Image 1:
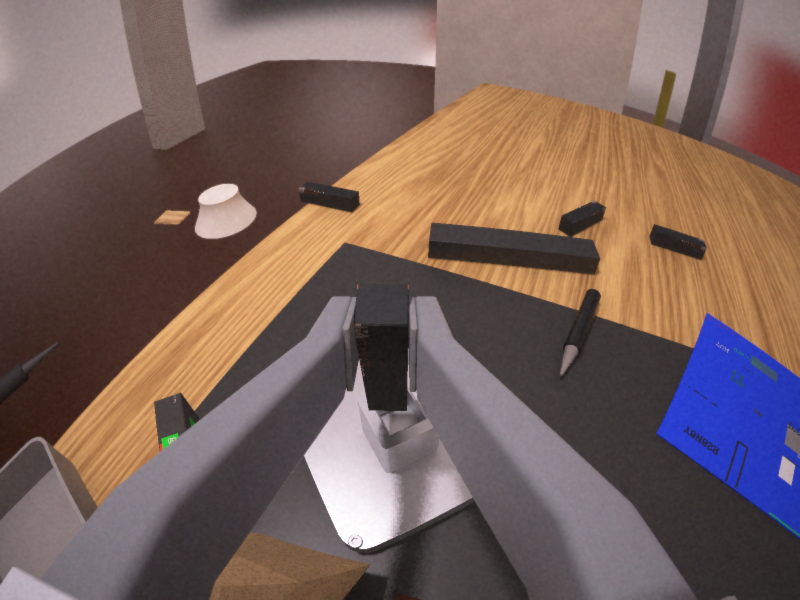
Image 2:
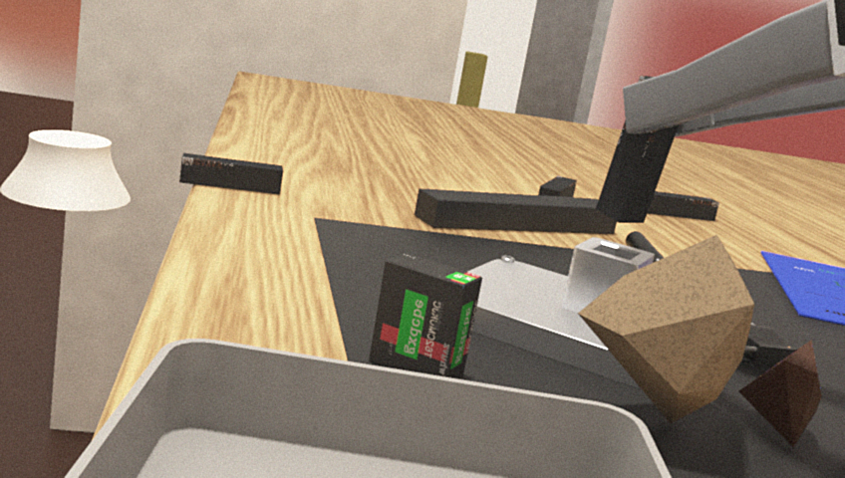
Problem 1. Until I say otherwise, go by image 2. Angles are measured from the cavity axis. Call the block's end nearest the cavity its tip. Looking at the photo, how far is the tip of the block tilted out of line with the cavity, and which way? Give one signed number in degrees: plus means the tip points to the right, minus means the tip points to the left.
-6°

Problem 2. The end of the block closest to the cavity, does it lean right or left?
It leans left.

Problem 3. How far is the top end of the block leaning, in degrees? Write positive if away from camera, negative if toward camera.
-5°

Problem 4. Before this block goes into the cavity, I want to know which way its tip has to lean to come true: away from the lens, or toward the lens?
Toward the lens

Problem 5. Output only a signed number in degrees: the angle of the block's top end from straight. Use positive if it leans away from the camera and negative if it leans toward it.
-5

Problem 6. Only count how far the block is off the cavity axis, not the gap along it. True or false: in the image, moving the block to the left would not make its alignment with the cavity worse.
False

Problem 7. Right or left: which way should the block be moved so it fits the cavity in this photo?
right

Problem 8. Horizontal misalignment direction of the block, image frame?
left

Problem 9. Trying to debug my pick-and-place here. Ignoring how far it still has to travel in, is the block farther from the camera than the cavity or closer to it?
Closer
